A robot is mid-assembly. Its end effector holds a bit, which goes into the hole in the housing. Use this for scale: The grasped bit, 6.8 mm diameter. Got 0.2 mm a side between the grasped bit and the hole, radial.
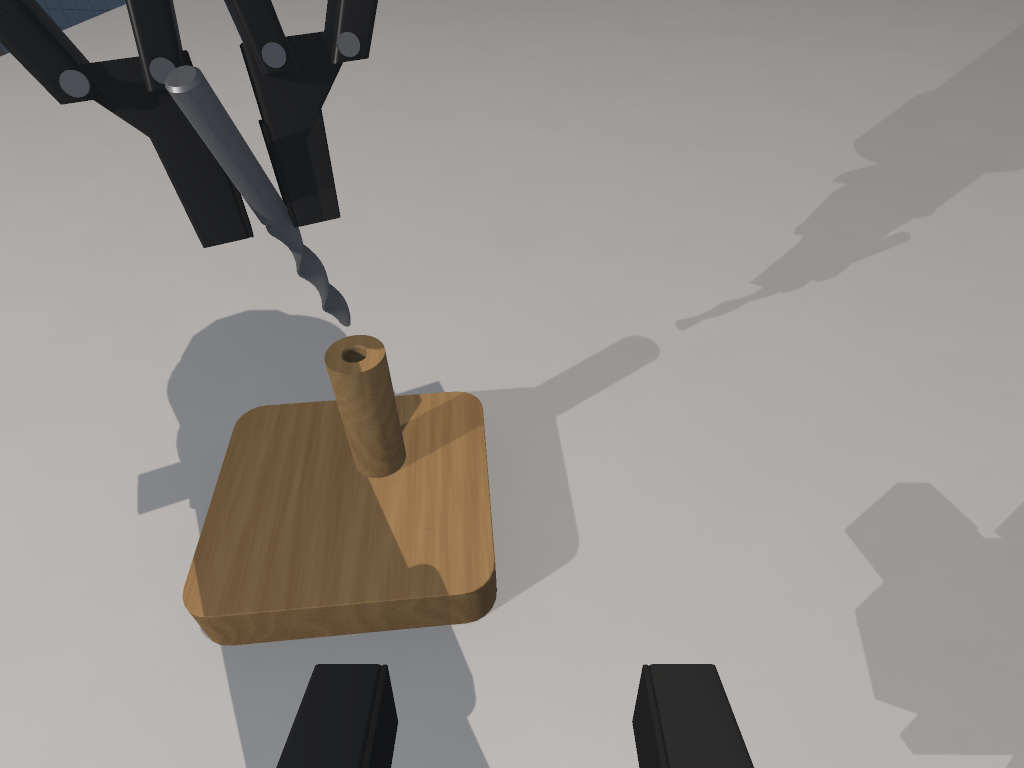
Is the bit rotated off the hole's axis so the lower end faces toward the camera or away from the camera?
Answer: away
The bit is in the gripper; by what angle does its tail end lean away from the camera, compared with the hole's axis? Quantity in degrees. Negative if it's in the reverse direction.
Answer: -18
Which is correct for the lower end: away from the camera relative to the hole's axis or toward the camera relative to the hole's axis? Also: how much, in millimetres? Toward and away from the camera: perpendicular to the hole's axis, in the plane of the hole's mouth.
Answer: 0.2 mm toward
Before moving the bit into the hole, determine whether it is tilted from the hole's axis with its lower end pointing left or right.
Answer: right
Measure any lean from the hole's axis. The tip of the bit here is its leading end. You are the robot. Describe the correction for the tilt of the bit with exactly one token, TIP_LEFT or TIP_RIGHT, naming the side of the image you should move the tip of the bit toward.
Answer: TIP_LEFT
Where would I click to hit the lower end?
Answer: (343,318)
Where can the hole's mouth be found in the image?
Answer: (354,353)
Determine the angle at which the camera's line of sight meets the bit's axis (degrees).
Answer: 37
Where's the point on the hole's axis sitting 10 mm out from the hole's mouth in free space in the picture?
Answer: (348,328)
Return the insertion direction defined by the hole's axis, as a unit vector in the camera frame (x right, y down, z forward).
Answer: [0.01, 0.72, 0.69]
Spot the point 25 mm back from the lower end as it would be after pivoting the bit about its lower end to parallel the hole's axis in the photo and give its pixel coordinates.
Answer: (324,244)
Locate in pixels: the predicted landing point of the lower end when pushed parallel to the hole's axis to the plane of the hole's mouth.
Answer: (352,354)
